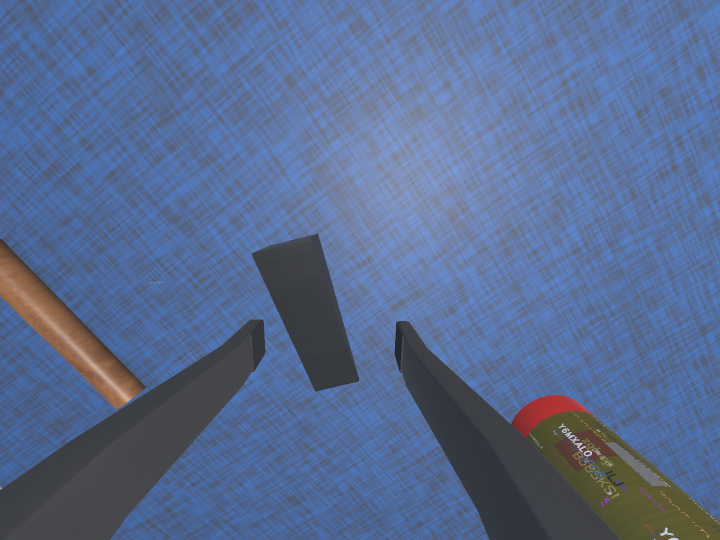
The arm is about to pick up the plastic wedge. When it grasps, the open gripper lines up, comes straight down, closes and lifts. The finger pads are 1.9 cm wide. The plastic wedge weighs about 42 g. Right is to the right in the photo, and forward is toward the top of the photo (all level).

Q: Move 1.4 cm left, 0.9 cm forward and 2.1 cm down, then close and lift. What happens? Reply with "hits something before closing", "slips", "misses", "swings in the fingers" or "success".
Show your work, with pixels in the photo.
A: Open fingertips: (250, 306) and (366, 307)
Their height above the table: 1.0 cm
Way in: clear.
The fingers overlap it by 1.2 cm from their tips.
Width at the pads: 3.5 cm
Once gripped, the pads press on it about 5° from head-on.
Weight: about 42 g
Center of mass: (308, 301), 0.3 cm horizontally from the middle of where it's gripped
The pads can hold that.
Answer: success

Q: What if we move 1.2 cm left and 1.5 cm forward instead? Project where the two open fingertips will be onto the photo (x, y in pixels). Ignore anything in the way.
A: (238, 309) and (373, 310)

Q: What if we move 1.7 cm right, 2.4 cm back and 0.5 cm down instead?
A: (302, 372) and (422, 373)
